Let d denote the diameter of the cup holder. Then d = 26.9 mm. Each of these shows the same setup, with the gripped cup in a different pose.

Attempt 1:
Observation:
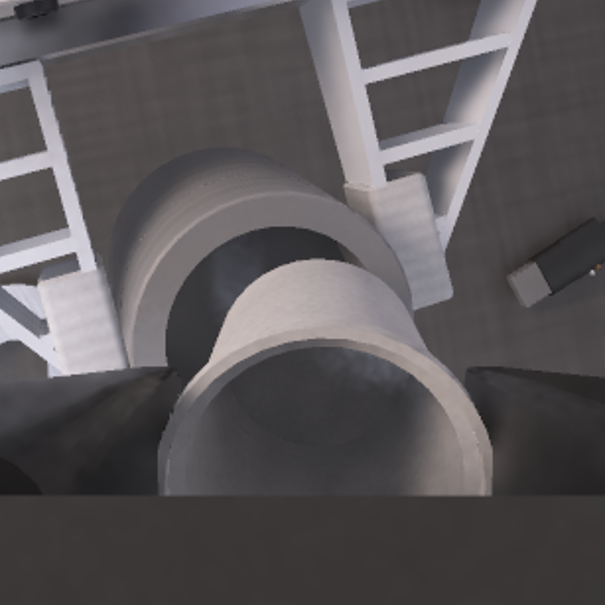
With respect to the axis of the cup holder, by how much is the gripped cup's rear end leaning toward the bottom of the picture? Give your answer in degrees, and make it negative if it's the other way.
2
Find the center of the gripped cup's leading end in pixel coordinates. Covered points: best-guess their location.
[318, 356]
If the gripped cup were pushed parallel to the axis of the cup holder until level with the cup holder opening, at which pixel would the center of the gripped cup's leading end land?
[310, 346]
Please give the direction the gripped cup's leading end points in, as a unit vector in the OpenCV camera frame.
[0.00, -0.17, 0.99]

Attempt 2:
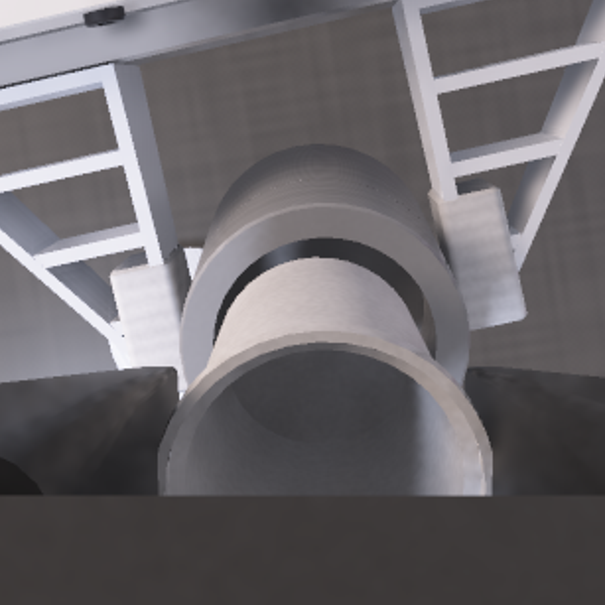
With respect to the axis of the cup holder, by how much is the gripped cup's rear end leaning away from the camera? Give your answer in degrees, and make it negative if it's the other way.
0
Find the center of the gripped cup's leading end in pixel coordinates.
[318, 354]
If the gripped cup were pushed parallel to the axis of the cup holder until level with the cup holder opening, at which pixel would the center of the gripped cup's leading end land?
[317, 344]
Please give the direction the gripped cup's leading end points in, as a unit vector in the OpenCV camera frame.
[0.00, -0.18, 0.98]

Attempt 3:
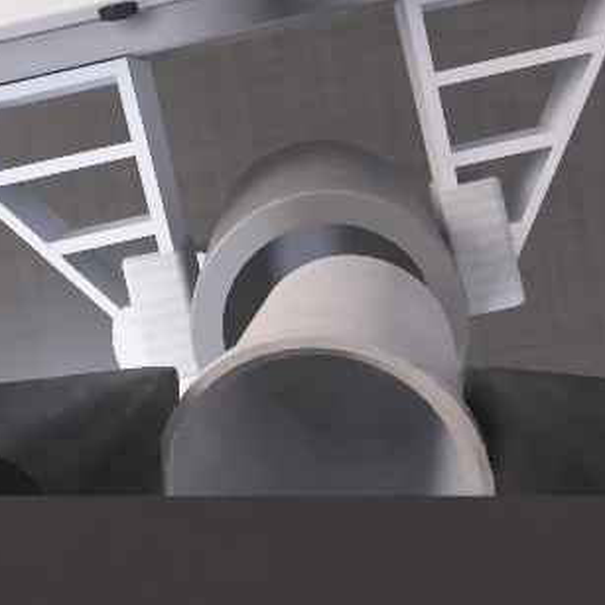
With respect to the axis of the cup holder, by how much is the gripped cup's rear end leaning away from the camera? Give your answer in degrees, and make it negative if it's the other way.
2
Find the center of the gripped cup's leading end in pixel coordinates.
[352, 351]
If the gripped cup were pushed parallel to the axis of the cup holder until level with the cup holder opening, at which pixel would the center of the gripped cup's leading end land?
[349, 328]
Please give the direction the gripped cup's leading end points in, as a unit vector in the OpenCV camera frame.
[0.14, -0.21, 0.97]

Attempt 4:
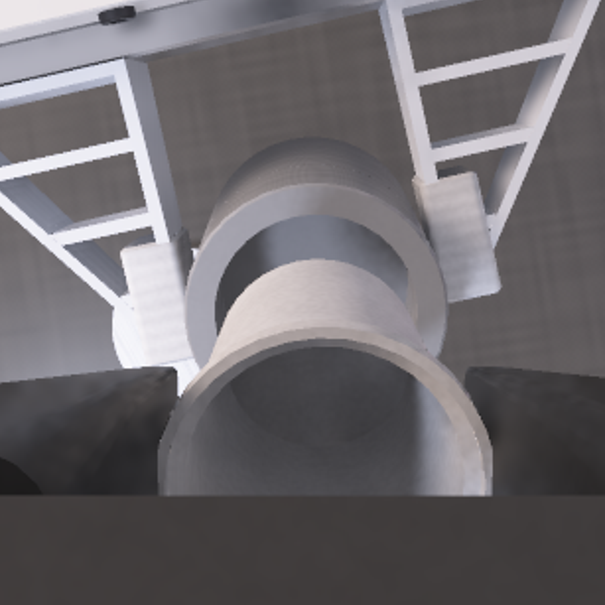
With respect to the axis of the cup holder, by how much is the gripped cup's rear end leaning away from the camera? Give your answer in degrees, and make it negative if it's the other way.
0
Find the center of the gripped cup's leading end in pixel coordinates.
[318, 356]
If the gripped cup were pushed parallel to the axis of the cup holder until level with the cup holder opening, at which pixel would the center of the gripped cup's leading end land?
[316, 313]
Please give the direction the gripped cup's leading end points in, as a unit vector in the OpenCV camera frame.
[0.00, -0.17, 0.99]

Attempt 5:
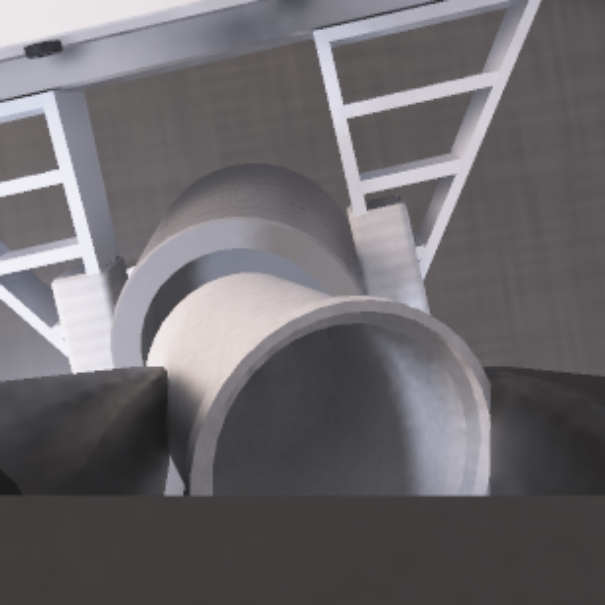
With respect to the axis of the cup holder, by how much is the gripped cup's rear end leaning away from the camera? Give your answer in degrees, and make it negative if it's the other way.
-9
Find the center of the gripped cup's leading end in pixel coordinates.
[244, 373]
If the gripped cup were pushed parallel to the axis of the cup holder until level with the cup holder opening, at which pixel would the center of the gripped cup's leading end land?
[251, 326]
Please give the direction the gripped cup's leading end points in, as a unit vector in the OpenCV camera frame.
[-0.36, -0.06, 0.93]

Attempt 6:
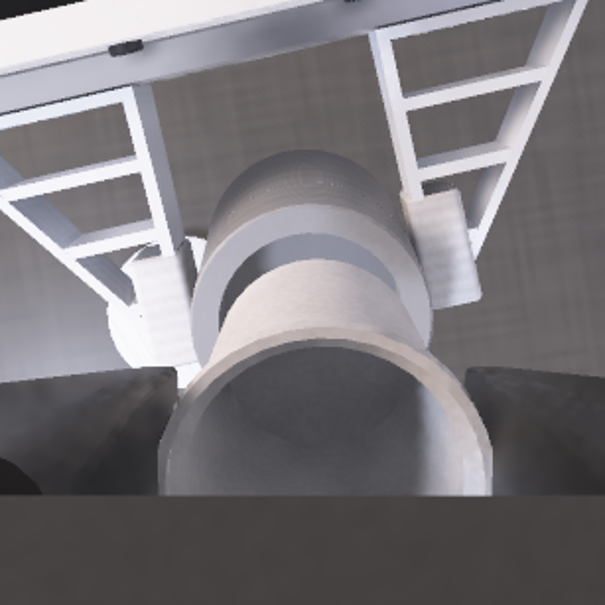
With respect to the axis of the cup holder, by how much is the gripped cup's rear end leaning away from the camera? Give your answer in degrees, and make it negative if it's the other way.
-2
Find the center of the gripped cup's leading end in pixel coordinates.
[318, 356]
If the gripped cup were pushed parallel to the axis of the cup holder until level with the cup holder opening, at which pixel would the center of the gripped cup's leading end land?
[311, 283]
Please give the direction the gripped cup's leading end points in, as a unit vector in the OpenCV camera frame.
[0.00, -0.17, 0.99]

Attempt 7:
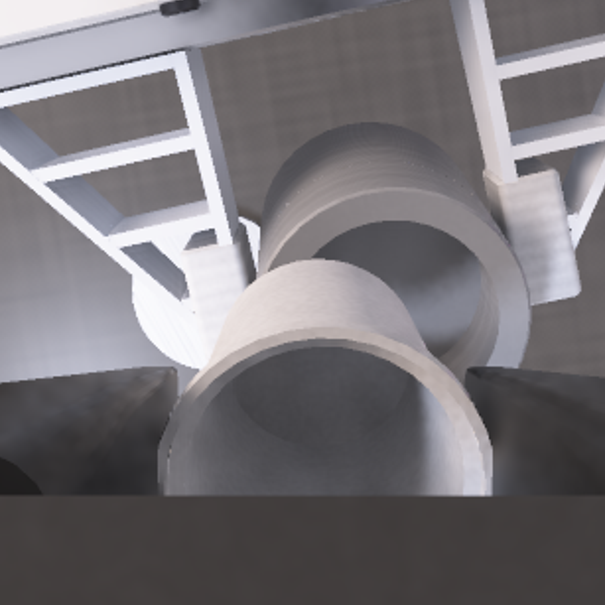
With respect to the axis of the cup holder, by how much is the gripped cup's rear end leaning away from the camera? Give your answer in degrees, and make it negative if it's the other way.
-4
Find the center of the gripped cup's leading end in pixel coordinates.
[318, 356]
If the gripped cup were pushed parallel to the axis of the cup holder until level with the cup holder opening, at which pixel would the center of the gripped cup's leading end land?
[316, 326]
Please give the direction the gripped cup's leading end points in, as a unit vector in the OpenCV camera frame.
[0.00, -0.17, 0.99]

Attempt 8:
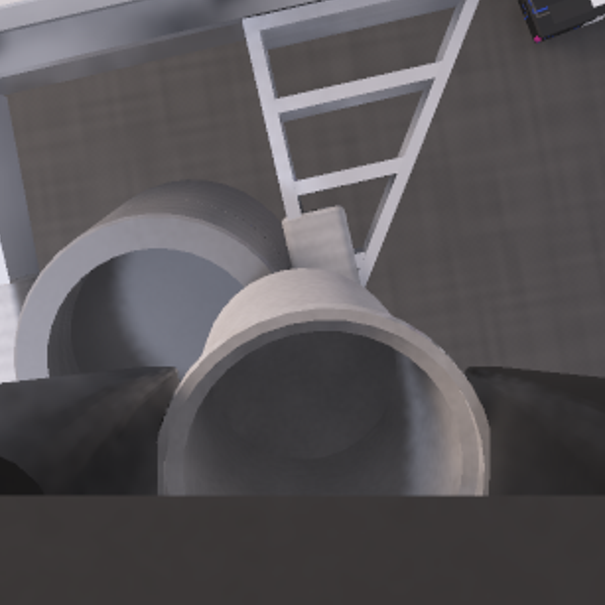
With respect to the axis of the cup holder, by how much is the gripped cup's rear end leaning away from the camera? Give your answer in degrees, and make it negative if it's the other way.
0
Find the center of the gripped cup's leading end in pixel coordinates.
[303, 367]
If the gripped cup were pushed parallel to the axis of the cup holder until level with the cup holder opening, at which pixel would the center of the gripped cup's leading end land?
[303, 361]
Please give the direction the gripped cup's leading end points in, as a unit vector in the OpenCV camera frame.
[-0.06, -0.09, 0.99]
